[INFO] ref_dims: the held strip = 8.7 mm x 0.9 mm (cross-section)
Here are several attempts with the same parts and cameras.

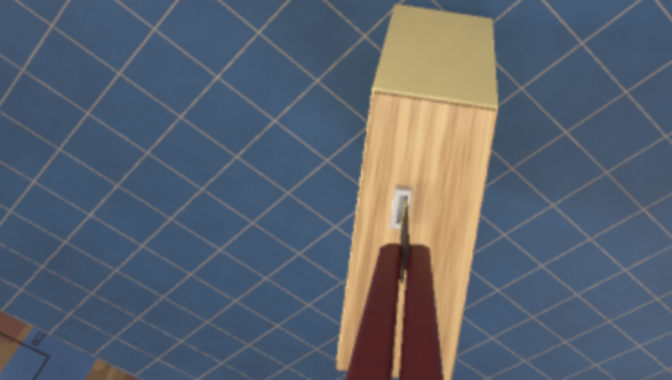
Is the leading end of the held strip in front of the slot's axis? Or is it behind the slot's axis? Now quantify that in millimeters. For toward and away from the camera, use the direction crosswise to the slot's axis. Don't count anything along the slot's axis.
In front, 5.1 mm

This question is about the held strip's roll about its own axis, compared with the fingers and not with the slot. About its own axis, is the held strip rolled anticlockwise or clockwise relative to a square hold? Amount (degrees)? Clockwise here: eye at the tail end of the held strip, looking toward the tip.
Clockwise, 9.7°
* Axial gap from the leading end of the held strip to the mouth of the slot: 15.0 mm

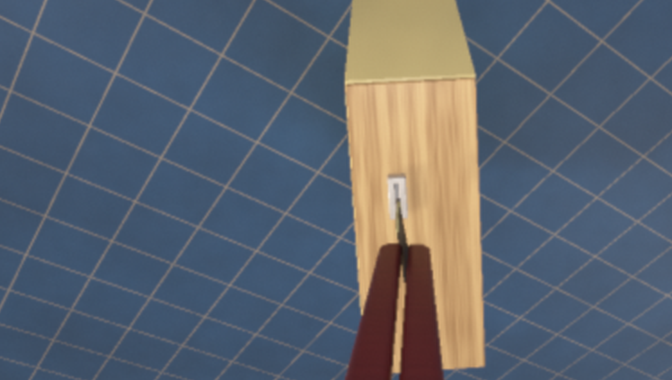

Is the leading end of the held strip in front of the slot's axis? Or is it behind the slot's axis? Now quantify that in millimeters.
Behind, 1.3 mm

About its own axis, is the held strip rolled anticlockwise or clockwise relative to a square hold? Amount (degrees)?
Clockwise, 1.9°
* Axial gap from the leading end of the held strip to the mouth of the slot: 10.0 mm
